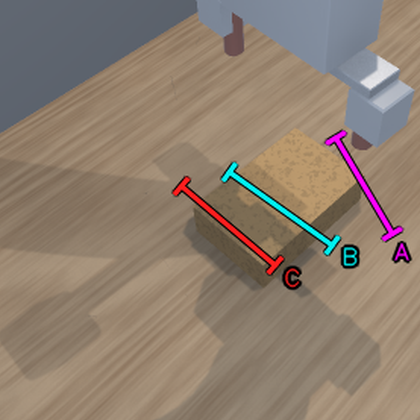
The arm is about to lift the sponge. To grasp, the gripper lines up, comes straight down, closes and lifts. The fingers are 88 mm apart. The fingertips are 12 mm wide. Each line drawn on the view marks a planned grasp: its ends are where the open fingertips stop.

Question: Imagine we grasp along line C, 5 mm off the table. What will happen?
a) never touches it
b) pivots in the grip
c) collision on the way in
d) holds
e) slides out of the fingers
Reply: c
